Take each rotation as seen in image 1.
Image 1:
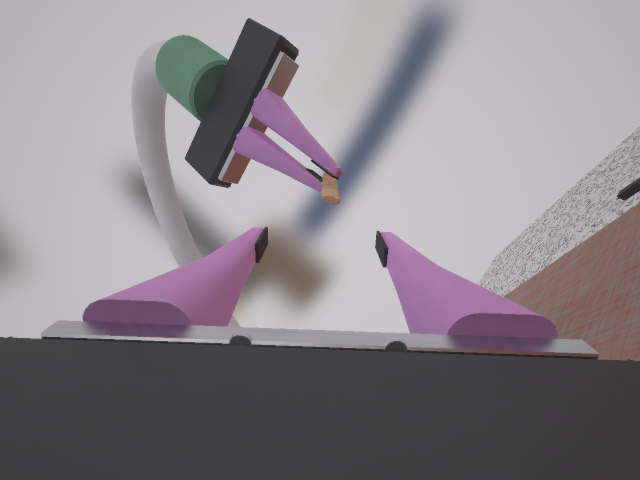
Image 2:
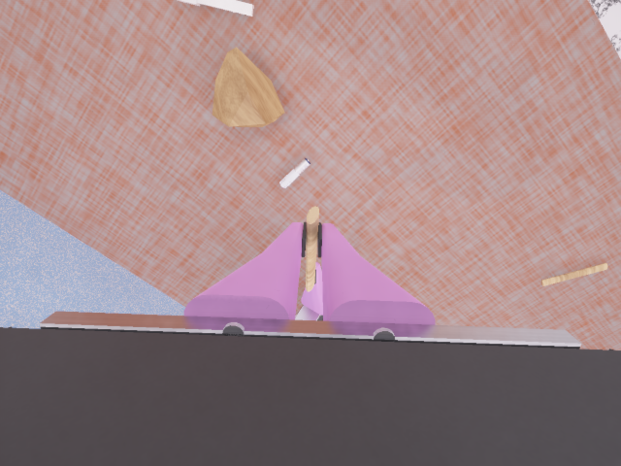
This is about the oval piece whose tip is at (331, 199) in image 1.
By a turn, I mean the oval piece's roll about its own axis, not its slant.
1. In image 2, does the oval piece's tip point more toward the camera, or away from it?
away

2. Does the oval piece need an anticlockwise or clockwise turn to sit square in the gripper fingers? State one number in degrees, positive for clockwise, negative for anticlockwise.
16

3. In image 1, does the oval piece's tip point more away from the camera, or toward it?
toward

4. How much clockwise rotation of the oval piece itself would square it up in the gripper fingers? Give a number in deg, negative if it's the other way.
16
